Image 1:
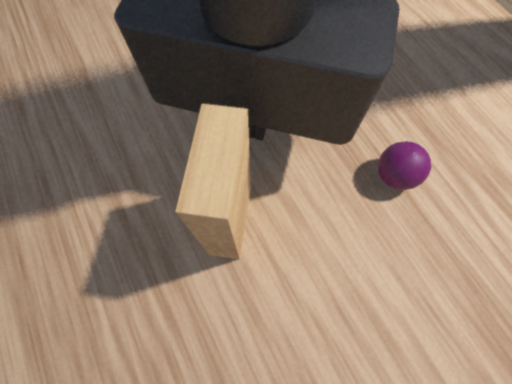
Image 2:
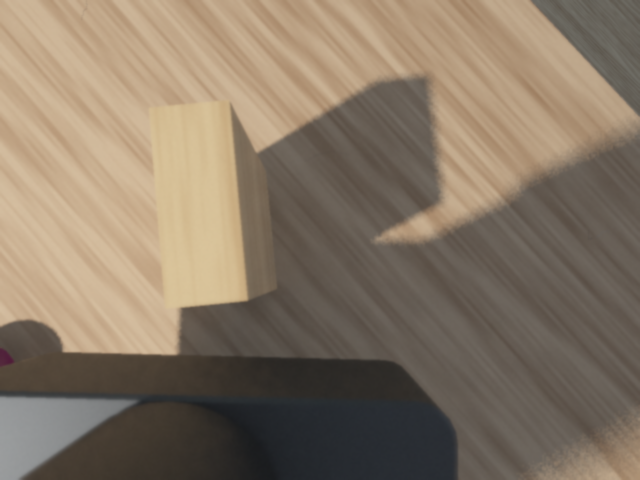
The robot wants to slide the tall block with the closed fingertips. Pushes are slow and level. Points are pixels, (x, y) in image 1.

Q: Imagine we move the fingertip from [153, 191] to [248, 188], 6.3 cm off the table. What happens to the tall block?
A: It starts to tip over.

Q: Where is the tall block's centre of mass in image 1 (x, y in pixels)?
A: [224, 196]
